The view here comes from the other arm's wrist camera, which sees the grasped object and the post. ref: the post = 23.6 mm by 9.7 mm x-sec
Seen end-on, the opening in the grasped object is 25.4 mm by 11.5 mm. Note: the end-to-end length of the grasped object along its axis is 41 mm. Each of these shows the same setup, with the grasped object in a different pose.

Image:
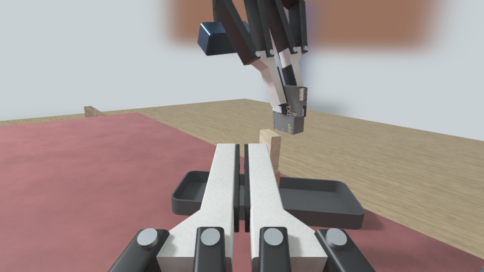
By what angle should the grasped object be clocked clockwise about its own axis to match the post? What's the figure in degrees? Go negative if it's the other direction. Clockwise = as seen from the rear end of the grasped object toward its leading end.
14.7

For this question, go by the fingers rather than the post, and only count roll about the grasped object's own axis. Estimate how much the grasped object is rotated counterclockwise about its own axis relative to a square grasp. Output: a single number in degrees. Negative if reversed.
-0.4

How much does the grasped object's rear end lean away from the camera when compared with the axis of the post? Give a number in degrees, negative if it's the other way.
-2.2

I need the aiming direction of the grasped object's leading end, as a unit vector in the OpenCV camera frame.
[0.03, 0.95, 0.32]

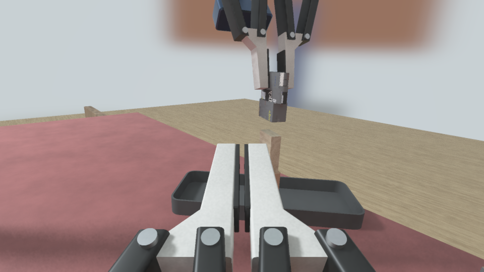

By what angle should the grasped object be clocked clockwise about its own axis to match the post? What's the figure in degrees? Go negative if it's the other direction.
0.0

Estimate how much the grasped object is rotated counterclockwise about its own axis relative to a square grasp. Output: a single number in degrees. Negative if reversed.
0.0

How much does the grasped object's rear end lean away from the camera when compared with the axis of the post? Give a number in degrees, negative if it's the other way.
0.0

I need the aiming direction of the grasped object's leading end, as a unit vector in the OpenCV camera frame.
[-0.04, 0.96, 0.29]

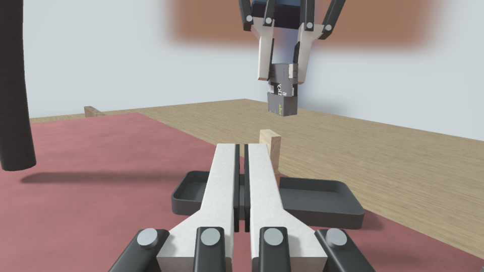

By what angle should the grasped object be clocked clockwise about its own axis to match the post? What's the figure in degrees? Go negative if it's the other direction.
1.9

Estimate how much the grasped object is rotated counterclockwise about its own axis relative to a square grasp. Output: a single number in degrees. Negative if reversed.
23.2

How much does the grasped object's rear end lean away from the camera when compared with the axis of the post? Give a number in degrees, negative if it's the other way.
-2.6

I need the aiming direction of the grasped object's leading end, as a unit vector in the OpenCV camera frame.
[0.04, 0.95, 0.32]

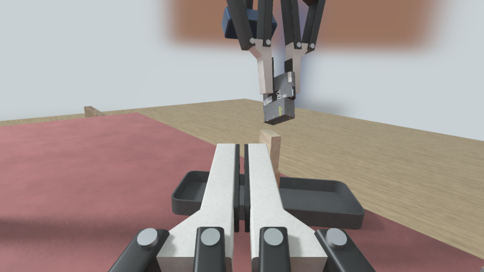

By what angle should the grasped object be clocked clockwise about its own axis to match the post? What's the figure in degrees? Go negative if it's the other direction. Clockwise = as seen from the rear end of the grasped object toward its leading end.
14.5

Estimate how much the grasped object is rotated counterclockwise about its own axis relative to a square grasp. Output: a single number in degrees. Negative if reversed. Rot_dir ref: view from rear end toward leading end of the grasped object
17.5

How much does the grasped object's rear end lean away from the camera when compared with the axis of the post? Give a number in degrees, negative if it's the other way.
32.5

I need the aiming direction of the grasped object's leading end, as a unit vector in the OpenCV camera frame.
[-0.03, 0.96, -0.27]

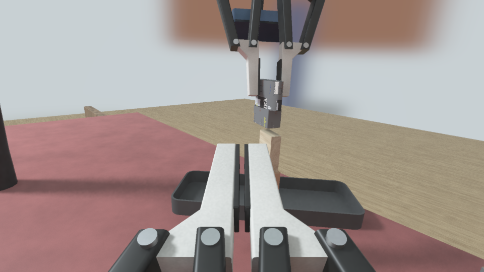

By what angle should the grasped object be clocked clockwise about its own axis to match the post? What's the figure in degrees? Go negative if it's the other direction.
4.0

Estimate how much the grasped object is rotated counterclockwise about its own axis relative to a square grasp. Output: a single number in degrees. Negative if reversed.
19.2

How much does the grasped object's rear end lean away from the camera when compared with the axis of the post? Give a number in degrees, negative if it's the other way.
0.0

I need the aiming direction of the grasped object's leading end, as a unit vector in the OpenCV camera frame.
[-0.04, 0.96, 0.29]

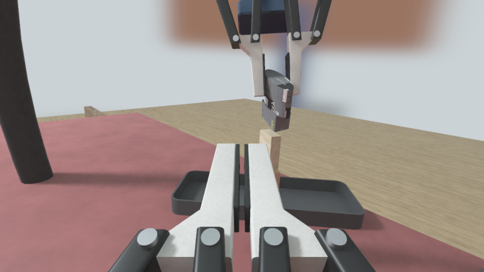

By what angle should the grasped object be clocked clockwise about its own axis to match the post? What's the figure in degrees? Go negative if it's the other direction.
0.0

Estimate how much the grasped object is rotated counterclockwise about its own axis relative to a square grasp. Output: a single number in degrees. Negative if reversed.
20.7

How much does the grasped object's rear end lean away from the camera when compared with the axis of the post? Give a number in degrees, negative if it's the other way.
-22.1

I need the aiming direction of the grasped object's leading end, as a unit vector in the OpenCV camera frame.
[0.01, 0.78, 0.63]

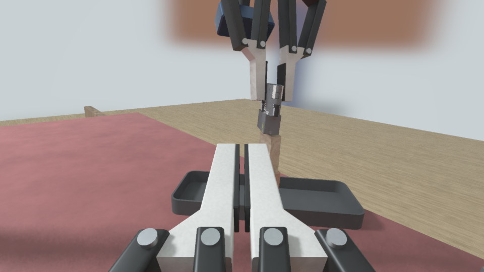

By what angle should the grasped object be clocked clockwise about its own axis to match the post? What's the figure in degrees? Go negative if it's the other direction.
-13.3

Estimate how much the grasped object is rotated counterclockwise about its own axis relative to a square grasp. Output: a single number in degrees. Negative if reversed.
-13.4

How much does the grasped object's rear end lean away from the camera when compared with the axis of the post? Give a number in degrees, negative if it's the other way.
2.0

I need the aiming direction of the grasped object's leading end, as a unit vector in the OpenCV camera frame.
[-0.10, 0.96, 0.26]

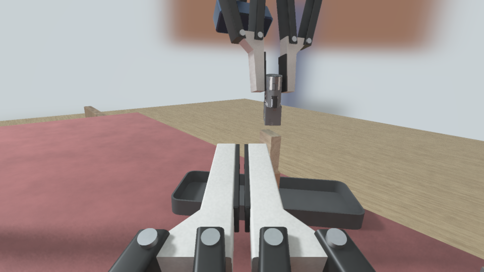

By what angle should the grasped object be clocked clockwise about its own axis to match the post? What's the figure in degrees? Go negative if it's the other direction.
-23.3

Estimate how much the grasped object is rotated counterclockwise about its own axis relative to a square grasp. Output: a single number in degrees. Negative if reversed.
-23.2

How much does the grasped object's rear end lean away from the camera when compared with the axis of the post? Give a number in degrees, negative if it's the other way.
-2.0

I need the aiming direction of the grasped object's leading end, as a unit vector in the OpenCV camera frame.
[0.00, 0.95, 0.32]
